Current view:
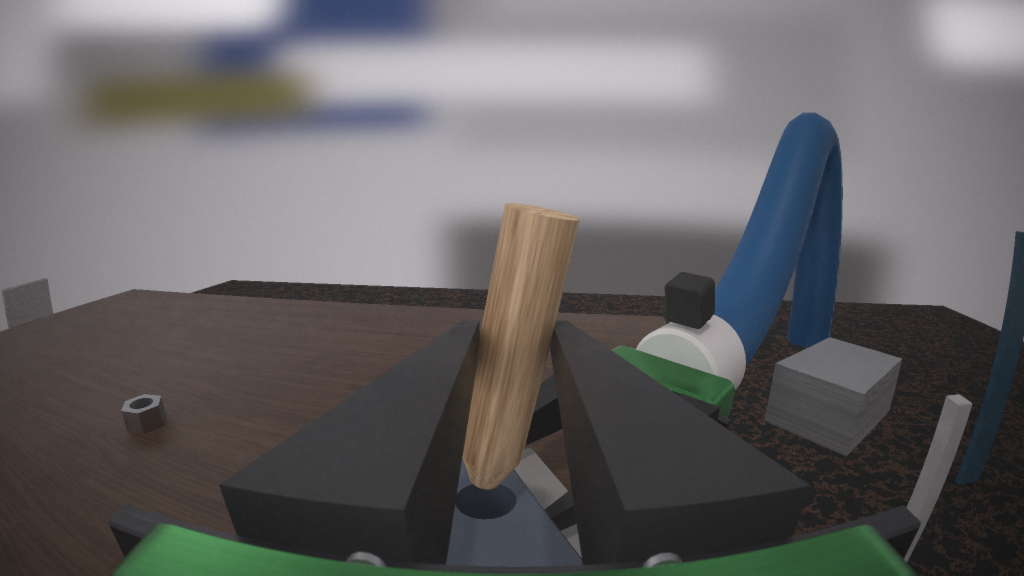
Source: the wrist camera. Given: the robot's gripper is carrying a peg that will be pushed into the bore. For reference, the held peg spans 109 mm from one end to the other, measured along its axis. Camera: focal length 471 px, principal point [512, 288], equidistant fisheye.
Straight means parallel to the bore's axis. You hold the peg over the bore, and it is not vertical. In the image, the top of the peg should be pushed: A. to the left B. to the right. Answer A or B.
A
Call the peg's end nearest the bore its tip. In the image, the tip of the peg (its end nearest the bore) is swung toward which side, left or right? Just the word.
left
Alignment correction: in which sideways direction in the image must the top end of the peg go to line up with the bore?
Left
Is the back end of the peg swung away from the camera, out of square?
No
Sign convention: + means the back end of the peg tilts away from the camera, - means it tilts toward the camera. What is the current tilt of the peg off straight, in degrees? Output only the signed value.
-5
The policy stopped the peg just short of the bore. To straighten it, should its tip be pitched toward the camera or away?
Its tip should be pitched toward the camera.
